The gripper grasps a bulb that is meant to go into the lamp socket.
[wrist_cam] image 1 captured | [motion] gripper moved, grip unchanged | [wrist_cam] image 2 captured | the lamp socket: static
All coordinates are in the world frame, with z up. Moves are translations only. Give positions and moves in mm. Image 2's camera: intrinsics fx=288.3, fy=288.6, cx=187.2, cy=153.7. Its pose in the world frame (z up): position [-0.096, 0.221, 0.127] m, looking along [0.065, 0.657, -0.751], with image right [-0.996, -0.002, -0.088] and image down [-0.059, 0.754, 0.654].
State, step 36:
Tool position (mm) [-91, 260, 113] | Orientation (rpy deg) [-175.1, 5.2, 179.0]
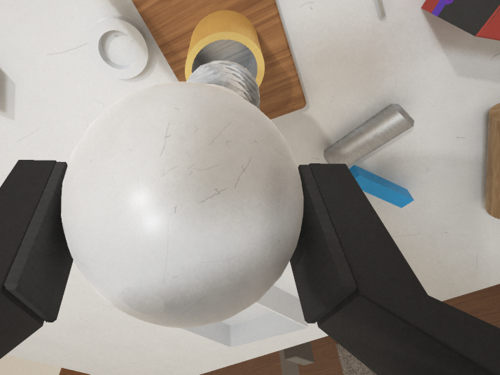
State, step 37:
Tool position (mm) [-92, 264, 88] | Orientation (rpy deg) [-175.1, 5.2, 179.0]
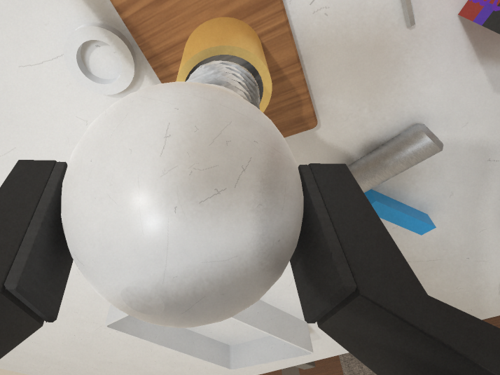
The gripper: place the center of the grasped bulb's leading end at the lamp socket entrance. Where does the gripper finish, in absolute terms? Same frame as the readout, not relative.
[-92, 264, 85]
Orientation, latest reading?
[-175.1, 5.2, 179.0]
